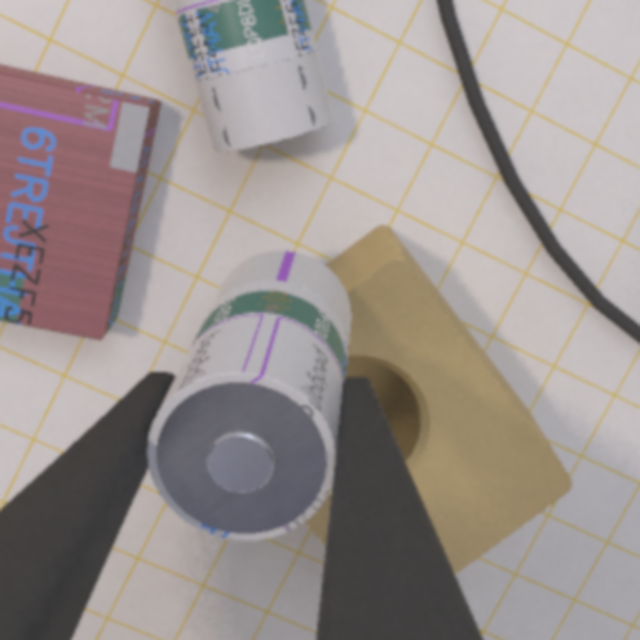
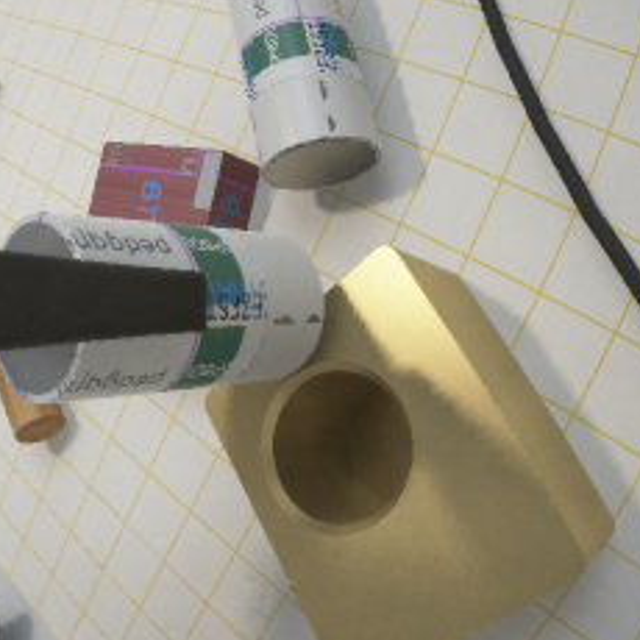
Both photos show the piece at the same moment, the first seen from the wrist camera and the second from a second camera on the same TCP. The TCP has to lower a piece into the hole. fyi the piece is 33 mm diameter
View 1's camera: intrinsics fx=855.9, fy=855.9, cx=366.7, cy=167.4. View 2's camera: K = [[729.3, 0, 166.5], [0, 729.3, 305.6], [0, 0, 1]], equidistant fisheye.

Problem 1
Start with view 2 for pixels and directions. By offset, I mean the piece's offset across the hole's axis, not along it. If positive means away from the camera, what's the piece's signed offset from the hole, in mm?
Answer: +18 mm
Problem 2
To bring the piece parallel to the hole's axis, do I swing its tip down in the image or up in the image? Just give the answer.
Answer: Down
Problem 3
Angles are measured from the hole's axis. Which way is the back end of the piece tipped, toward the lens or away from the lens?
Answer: Away from the lens
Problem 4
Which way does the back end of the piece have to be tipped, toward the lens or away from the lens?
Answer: Toward the lens
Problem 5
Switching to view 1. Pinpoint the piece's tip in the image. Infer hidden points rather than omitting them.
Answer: [283, 314]
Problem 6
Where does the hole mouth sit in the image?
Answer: [355, 427]
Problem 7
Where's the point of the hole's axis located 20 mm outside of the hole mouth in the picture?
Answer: [360, 465]
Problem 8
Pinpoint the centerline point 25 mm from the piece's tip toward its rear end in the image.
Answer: [269, 362]
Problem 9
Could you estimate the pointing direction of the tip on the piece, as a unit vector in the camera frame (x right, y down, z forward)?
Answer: [0.02, -0.25, 0.97]
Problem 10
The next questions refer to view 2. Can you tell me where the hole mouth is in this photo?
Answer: [332, 448]
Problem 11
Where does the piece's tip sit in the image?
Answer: [266, 306]
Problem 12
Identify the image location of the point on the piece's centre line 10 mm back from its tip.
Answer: [236, 306]
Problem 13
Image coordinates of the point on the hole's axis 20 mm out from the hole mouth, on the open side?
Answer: [280, 453]
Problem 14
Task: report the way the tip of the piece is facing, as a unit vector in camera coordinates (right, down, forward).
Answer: [0.75, 0.00, 0.67]
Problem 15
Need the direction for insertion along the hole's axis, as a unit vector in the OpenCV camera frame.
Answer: [0.68, 0.11, 0.73]
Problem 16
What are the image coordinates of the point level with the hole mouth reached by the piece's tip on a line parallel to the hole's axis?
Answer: [272, 307]
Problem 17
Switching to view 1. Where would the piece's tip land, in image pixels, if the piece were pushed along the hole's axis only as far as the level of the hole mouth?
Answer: [283, 311]
